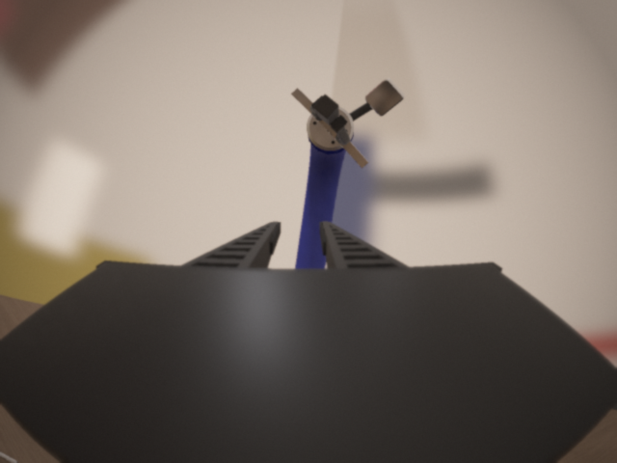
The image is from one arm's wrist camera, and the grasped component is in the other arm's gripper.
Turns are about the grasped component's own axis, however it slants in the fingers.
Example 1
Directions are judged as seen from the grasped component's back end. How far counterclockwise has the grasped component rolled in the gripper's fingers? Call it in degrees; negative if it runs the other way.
-6.0

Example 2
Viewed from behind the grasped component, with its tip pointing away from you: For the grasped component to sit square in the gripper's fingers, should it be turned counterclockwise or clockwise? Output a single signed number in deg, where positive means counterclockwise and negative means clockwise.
6.0
